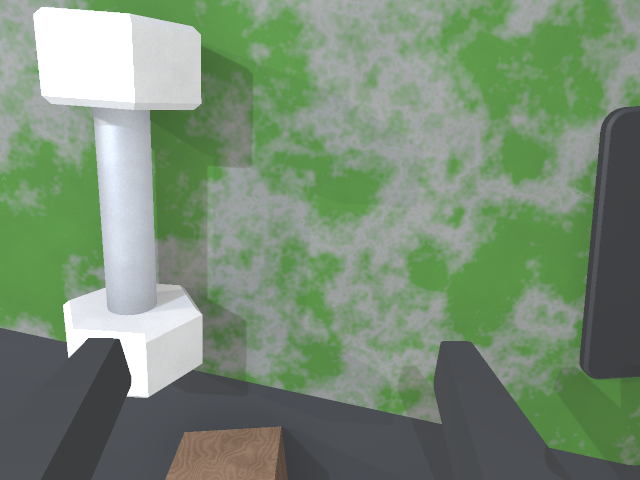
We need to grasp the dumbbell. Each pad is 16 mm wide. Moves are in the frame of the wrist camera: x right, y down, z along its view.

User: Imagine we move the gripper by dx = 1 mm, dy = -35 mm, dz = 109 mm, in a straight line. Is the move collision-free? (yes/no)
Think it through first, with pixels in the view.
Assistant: Path of the gripper's tip: (281, 360) to (302, 228)
Height above the table: 154 mm to 40 mm
Nothing is in the way.
Answer: yes
